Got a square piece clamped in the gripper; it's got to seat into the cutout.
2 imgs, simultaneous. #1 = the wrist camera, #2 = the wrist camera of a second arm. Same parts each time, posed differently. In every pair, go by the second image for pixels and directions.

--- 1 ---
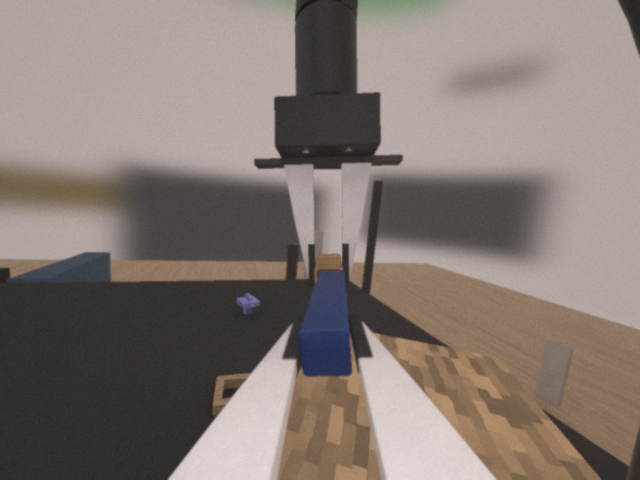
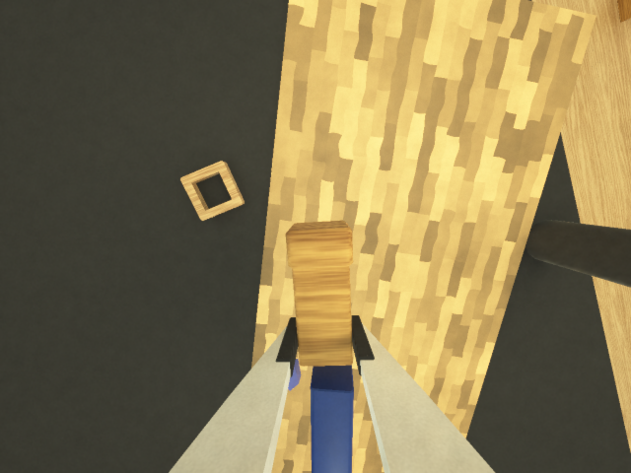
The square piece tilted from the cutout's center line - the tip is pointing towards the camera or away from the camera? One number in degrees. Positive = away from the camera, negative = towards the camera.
-0.3
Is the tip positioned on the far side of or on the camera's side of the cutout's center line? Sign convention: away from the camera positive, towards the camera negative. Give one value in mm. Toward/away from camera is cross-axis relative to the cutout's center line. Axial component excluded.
-2.2
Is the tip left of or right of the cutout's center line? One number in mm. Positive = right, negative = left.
2.6
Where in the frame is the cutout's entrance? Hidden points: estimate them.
[325, 349]

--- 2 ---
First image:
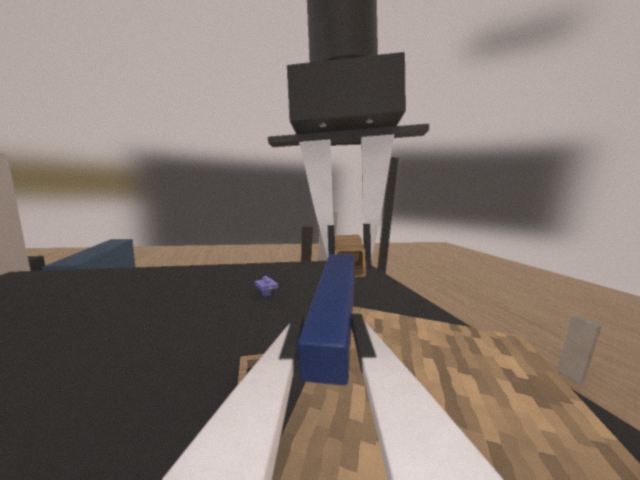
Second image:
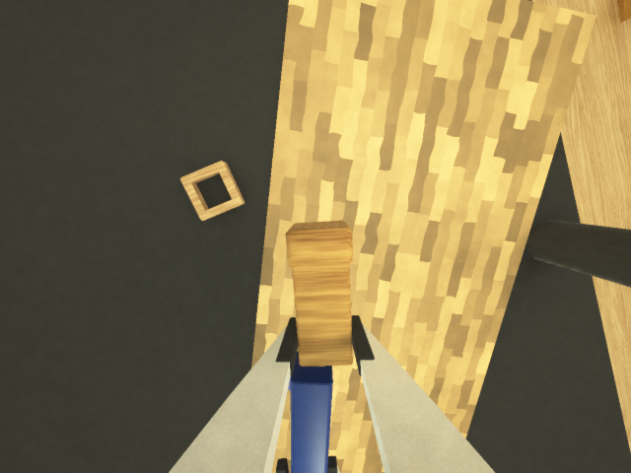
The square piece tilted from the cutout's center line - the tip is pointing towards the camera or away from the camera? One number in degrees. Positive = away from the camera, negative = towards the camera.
-7.0
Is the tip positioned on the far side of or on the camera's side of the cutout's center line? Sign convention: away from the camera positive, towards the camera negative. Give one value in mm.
0.1
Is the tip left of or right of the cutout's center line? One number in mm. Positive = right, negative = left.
-7.1
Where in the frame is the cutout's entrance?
[325, 349]

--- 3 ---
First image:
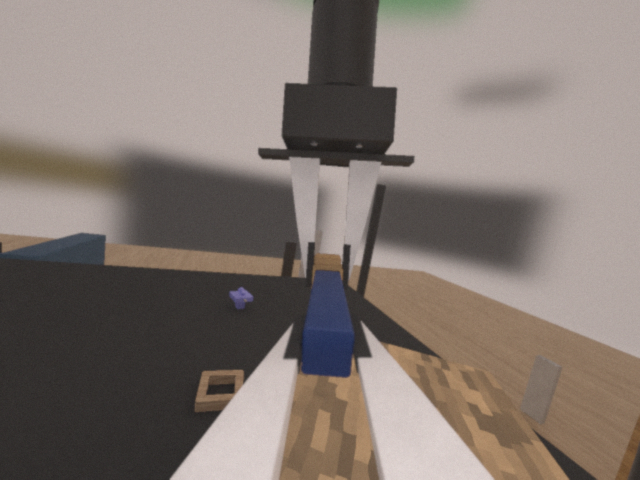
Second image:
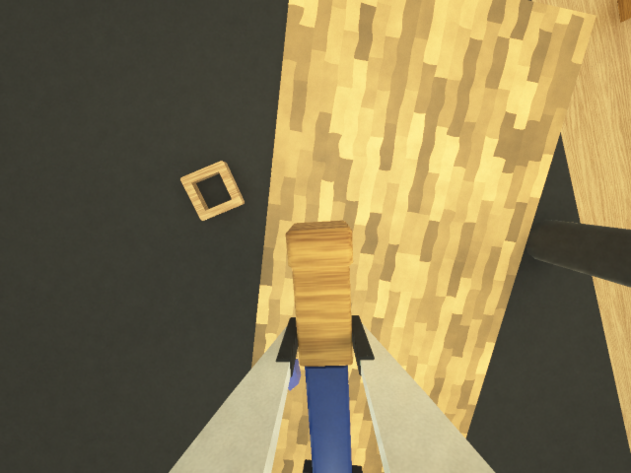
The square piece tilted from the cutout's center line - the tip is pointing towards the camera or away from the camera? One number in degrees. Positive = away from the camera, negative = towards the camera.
0.0
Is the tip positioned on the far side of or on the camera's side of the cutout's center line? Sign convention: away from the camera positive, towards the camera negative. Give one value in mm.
0.0
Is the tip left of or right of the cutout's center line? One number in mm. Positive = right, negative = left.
0.0
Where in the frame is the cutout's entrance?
[325, 349]

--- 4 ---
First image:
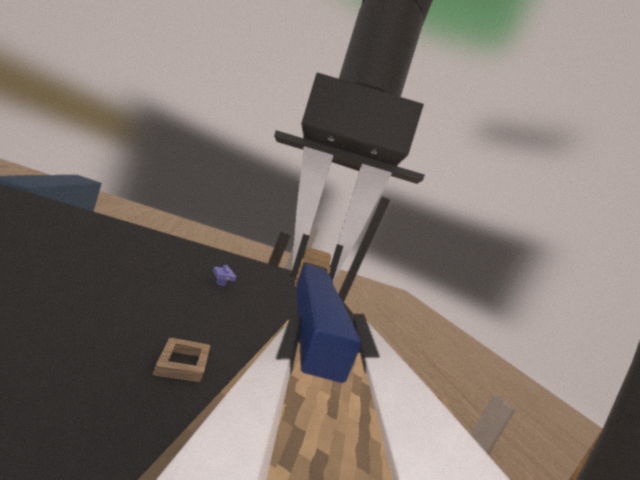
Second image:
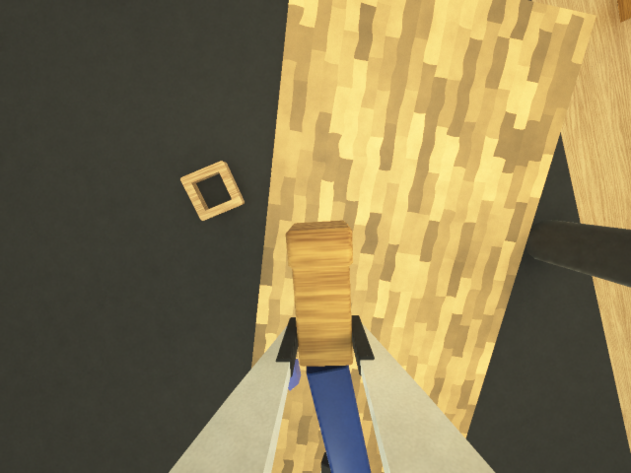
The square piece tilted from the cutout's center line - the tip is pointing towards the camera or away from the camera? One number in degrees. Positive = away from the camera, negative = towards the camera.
-1.0
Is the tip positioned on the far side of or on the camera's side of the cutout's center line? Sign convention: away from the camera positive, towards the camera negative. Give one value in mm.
-0.2
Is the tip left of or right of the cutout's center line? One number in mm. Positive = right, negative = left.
-0.1
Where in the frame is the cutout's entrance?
[325, 349]

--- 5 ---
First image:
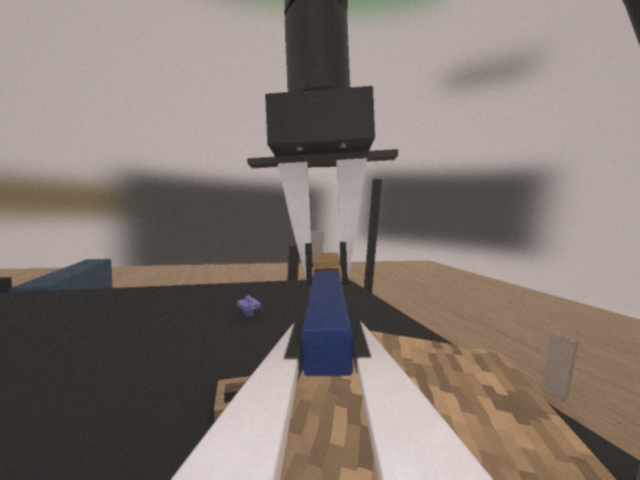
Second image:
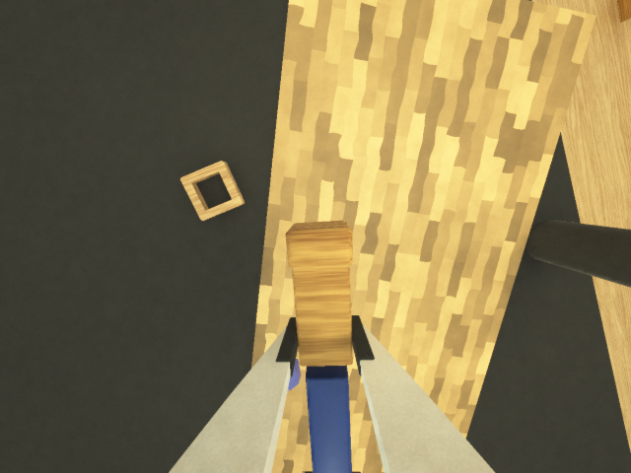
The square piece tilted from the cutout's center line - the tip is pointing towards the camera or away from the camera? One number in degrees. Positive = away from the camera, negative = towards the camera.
0.0
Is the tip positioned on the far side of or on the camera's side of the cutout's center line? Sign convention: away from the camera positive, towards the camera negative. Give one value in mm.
0.0
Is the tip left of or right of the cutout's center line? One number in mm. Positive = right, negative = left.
0.0
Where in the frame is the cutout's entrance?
[325, 349]

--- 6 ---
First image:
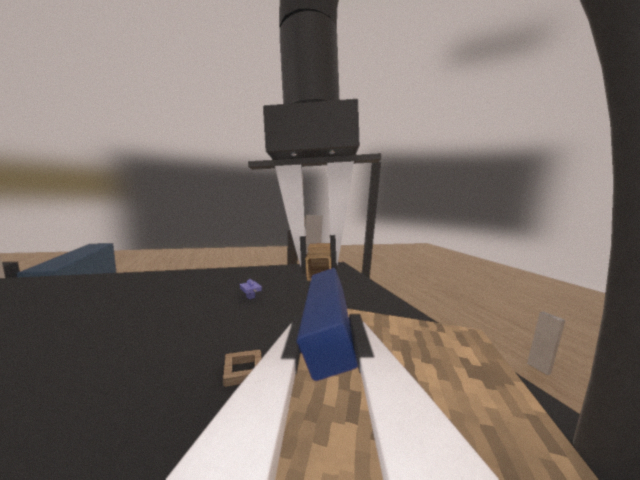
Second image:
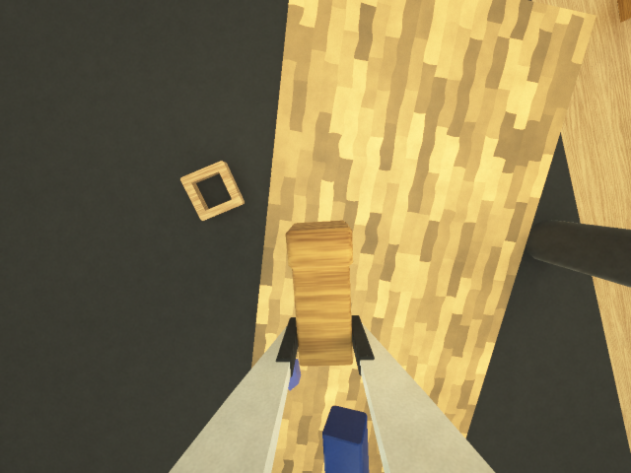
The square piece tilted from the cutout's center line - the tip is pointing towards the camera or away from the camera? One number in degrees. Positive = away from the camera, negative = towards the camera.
4.0
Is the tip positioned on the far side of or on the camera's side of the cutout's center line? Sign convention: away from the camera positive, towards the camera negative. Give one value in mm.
-0.3
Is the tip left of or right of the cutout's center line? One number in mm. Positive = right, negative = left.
8.1
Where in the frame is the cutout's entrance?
[325, 349]
